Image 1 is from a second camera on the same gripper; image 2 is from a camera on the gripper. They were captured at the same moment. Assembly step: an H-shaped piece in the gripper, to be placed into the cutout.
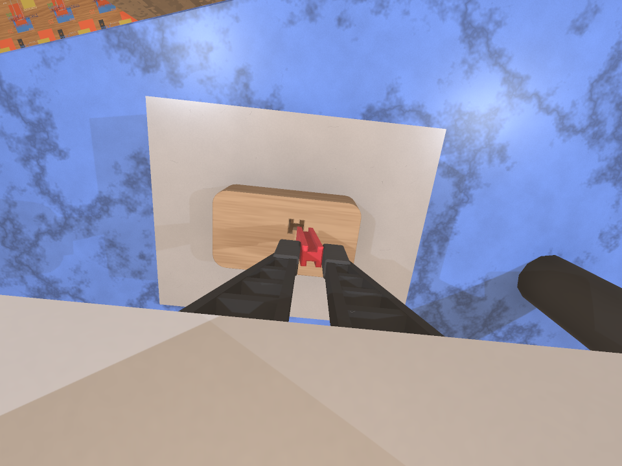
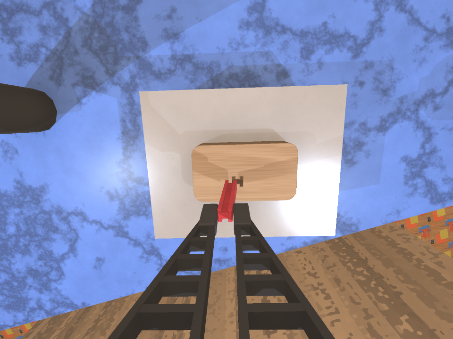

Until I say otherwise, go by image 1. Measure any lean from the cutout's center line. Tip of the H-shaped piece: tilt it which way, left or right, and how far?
5° to the right
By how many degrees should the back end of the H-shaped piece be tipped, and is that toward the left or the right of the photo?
5°, toward the left.
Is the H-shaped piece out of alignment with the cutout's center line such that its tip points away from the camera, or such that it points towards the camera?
away
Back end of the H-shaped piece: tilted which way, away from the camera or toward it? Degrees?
Toward the camera, 8°
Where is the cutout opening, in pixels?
(296, 227)
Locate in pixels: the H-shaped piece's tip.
(304, 234)
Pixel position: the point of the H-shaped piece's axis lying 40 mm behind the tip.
(310, 253)
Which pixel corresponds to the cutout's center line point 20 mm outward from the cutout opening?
(293, 238)
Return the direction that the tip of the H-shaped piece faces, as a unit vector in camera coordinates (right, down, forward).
[-0.09, -0.19, 0.98]
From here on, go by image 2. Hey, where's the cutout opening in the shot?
(237, 181)
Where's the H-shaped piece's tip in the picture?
(231, 184)
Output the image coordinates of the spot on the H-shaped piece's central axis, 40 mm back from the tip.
(225, 211)
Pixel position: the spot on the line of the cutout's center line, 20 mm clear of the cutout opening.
(238, 188)
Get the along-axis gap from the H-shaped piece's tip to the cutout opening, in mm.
10.5 mm
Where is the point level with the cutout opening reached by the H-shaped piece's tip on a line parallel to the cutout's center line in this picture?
(231, 181)
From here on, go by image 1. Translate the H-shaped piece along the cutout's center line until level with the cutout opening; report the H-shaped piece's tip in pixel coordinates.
(304, 228)
